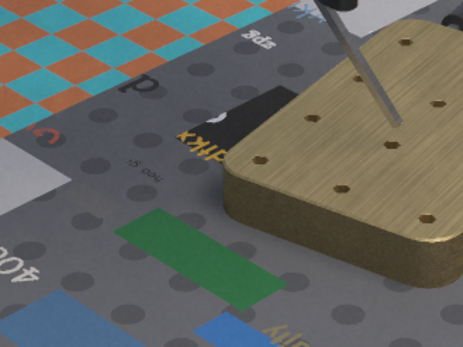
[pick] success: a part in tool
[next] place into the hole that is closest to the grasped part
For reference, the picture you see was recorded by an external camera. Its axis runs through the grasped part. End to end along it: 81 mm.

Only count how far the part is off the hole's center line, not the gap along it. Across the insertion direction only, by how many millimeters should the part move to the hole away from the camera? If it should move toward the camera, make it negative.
+3.5 mm
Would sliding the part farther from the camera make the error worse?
No
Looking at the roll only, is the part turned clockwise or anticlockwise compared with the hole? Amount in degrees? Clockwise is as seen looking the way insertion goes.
Unclear from this view: somewhere between 48° clockwise and 5° clockwise. A closer look or another angle would help.
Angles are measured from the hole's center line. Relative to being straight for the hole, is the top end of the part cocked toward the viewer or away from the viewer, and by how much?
Toward the viewer, 10°
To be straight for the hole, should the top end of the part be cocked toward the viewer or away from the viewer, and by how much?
Away from the viewer, 10°
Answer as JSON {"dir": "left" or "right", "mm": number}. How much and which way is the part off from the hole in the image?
{"dir": "right", "mm": 1.4}
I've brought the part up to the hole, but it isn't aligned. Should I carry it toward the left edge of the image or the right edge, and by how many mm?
The left edge, 1.4 mm
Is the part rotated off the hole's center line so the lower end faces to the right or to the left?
Right
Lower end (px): (397, 123)
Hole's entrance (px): (391, 144)
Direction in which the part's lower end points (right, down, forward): [0.43, 0.68, 0.60]
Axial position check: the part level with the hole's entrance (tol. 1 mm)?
No
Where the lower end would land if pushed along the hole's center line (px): (395, 150)
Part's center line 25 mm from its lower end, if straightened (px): (400, 54)
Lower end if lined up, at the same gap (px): (392, 117)
